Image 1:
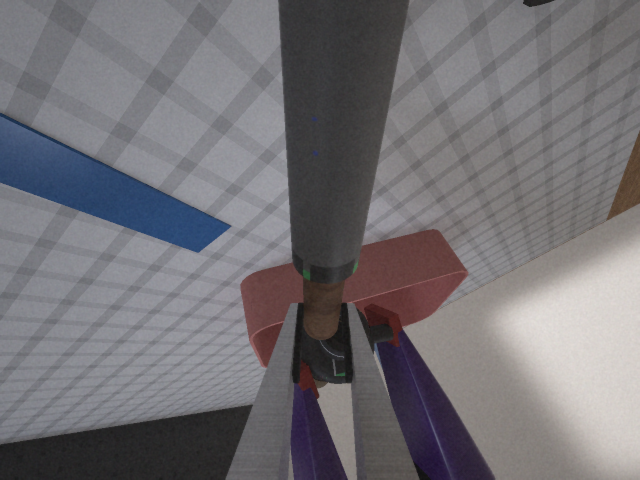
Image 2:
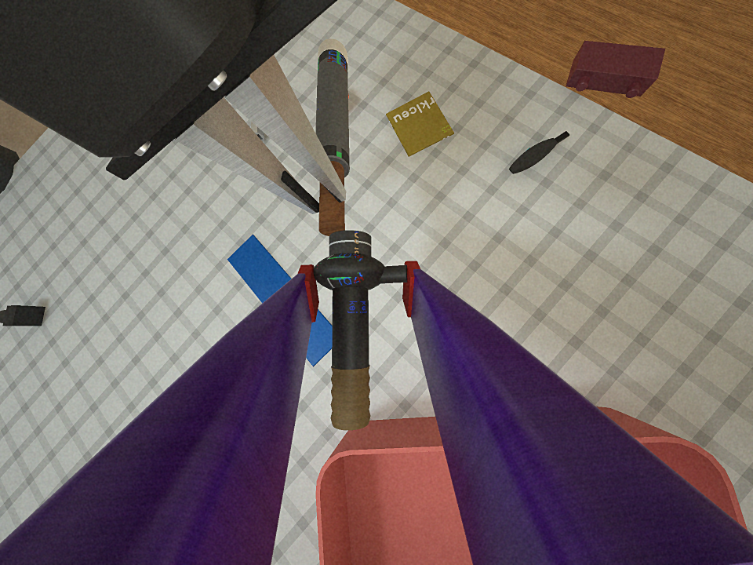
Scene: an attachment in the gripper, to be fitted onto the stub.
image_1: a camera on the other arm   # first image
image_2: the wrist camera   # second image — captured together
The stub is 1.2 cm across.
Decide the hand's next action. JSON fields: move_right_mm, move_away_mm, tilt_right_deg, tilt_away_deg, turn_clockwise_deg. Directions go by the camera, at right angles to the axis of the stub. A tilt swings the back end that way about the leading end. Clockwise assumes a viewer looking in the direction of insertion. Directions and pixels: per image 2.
{"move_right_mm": -8.3, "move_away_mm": 3.8, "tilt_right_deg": 1, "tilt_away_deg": -11, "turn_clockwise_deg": 0}
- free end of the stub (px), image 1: (320, 323)
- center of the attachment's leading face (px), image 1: (344, 326)
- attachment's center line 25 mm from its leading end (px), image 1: (332, 347)
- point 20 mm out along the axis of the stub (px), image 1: (319, 348)
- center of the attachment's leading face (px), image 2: (350, 237)
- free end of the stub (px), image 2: (331, 230)
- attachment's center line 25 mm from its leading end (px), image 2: (350, 292)
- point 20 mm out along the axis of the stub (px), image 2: (331, 270)
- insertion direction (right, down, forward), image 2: [-0.05, -0.95, 0.31]
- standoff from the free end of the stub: 5 mm
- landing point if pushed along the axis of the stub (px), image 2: (350, 226)
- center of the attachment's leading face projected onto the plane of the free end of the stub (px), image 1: (346, 319)

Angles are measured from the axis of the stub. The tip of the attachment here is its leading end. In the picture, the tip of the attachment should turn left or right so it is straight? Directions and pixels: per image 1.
left
